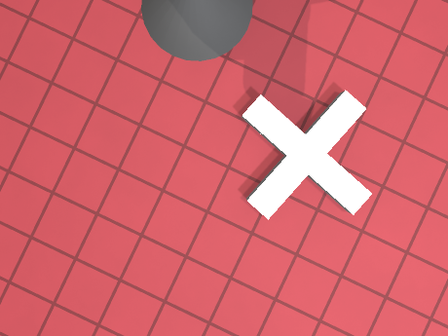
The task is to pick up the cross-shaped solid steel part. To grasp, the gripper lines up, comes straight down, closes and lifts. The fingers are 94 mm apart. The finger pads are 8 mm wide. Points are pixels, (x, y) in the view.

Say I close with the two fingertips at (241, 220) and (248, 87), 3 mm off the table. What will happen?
It slips out as the fingers close.
